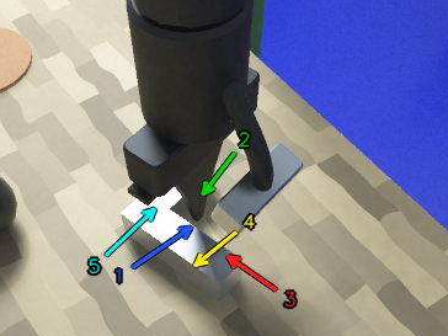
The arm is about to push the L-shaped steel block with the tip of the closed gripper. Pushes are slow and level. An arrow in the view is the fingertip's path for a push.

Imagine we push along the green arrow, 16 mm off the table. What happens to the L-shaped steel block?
It slides along with almost no turn.
